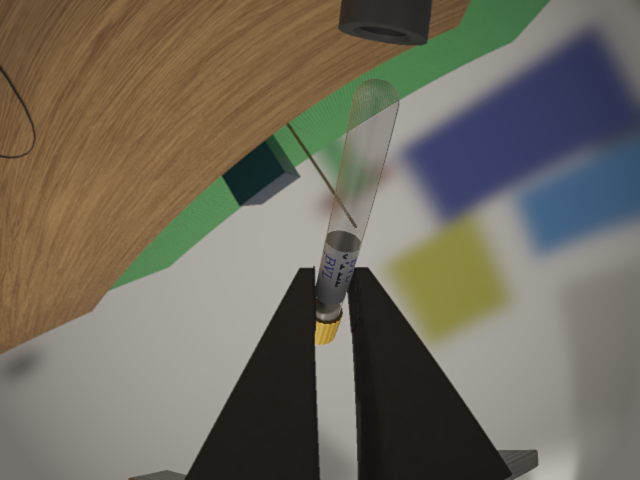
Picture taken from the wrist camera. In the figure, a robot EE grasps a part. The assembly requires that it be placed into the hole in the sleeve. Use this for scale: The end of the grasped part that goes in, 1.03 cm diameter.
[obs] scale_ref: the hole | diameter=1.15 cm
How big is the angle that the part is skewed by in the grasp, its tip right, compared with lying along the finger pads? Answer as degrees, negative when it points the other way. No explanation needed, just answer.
7

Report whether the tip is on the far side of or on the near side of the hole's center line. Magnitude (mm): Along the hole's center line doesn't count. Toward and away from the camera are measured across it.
near side, 5.0 mm

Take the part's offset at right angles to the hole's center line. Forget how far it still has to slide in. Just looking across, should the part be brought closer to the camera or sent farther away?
farther away

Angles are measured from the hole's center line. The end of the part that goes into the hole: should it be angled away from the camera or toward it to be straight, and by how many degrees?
Away from the camera, 2°

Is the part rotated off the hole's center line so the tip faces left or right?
right

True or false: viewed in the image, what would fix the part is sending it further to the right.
False

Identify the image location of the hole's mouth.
(382, 34)

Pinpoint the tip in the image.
(381, 79)

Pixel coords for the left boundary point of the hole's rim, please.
(358, 31)

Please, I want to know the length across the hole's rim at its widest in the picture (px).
49 px

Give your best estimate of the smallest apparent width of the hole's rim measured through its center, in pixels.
10 px

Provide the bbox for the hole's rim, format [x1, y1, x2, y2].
[358, 28, 407, 40]

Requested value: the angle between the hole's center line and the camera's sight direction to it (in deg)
77 deg

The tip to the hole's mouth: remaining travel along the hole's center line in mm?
11.7 mm

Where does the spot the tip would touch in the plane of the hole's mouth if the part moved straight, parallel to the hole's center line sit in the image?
(387, 30)
